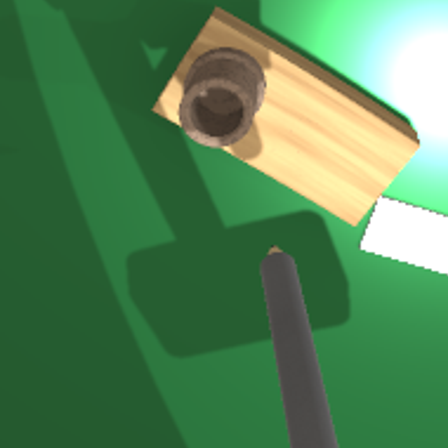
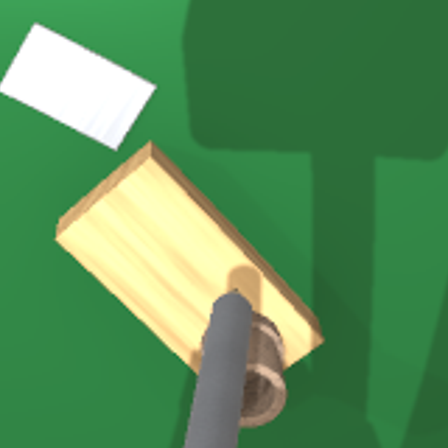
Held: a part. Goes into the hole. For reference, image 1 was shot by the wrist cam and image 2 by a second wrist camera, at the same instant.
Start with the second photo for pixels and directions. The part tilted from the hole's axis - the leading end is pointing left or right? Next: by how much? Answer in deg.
7.2° right
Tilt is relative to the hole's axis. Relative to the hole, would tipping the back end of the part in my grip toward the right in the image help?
Yes
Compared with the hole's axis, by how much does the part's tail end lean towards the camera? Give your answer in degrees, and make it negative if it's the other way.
3.3
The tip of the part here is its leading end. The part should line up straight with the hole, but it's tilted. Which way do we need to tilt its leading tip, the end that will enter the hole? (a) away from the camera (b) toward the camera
b
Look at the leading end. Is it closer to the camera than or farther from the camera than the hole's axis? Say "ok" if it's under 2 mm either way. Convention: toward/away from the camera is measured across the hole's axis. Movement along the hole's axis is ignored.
closer
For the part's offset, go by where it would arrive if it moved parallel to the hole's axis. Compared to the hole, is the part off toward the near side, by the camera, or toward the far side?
Toward the near side, 44.8 mm.
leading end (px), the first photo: [273, 246]
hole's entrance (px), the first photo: [215, 113]
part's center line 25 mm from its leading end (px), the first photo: [281, 284]
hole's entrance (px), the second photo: [249, 396]
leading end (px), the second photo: [235, 289]
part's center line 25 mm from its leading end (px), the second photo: [229, 329]
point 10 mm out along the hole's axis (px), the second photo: [251, 414]
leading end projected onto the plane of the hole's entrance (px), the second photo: [232, 268]
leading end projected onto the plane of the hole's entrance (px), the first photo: [275, 226]
